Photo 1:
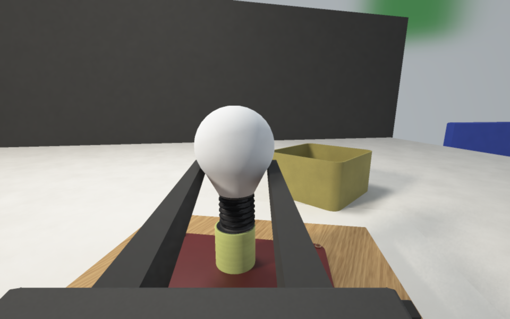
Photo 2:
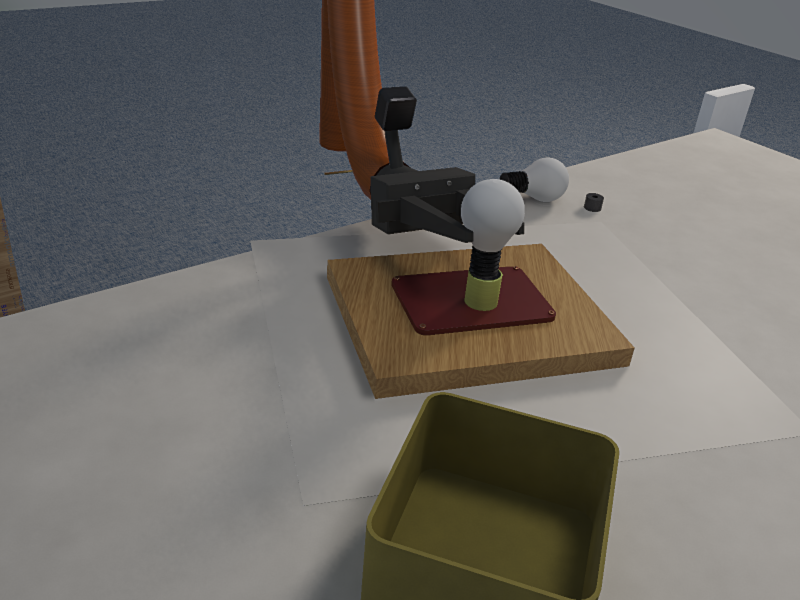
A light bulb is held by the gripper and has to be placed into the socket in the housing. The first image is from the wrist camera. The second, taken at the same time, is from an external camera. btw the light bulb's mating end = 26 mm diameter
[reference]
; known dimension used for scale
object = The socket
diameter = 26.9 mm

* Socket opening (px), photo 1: [235, 224]
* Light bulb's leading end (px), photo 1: [237, 224]
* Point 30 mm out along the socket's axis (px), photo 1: [234, 185]
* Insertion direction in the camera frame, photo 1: [0.00, 0.97, 0.22]
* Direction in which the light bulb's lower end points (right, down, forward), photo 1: [0.01, 0.97, 0.25]
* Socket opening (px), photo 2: [485, 272]
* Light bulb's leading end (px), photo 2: [483, 271]
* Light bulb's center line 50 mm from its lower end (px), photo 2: [491, 219]
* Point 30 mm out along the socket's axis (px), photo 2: [490, 242]
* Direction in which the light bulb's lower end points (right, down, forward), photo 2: [-0.08, 0.86, 0.51]
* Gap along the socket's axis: 1 mm
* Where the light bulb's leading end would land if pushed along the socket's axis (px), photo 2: [483, 272]
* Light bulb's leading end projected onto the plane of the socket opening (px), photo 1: [237, 225]

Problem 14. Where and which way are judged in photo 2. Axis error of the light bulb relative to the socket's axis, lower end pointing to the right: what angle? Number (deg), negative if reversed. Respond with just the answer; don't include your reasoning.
0.0

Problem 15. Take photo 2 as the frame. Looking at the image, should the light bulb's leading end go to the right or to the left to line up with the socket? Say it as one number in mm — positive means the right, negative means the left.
2
